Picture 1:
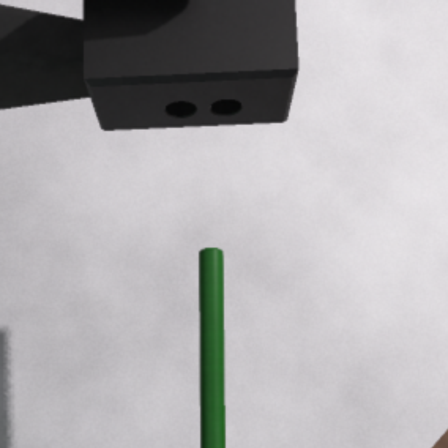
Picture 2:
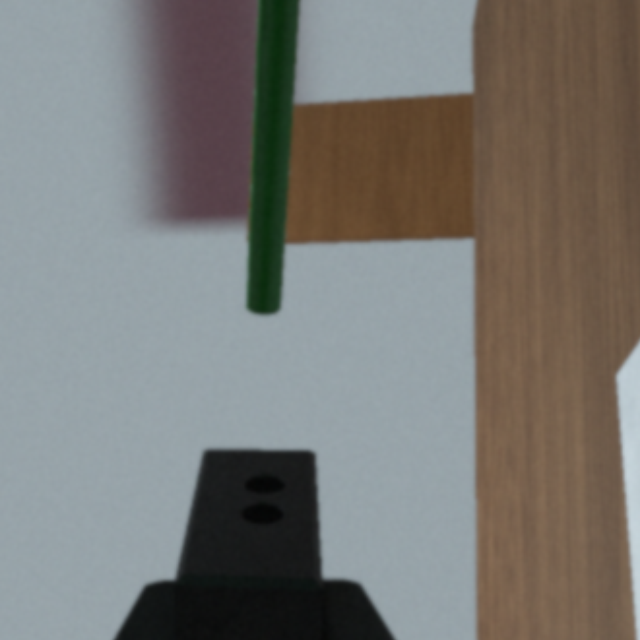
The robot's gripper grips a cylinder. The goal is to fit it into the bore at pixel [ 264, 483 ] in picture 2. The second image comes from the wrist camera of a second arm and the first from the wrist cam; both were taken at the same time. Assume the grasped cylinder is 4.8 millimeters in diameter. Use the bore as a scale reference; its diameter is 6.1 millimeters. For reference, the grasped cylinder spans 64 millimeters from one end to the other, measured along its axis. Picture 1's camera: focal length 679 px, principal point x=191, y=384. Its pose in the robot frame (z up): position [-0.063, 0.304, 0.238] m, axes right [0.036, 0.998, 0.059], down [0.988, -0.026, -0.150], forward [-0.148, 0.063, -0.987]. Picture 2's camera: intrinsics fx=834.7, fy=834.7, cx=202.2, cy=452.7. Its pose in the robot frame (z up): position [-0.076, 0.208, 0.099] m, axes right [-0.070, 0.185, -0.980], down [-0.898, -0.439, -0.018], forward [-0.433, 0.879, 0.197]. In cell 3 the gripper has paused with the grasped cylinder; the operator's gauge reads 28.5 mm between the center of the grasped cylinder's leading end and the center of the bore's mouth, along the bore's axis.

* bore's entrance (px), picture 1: x=225, y=107
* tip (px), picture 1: x=211, y=250
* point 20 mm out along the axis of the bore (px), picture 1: x=229, y=206
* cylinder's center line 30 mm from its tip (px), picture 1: x=212, y=407
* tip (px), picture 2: x=263, y=310
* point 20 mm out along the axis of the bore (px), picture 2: x=264, y=360
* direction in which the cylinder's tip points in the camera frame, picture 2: [-0.01, 0.88, 0.47]
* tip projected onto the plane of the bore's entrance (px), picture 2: x=262, y=496
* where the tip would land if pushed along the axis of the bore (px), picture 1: x=205, y=108
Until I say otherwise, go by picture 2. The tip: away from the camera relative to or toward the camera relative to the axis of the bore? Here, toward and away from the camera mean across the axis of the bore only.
toward
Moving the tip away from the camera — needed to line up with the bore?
yes
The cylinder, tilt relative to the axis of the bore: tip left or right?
left
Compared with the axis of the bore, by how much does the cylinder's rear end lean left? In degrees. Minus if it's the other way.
-3
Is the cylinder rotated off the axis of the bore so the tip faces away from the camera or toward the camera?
away
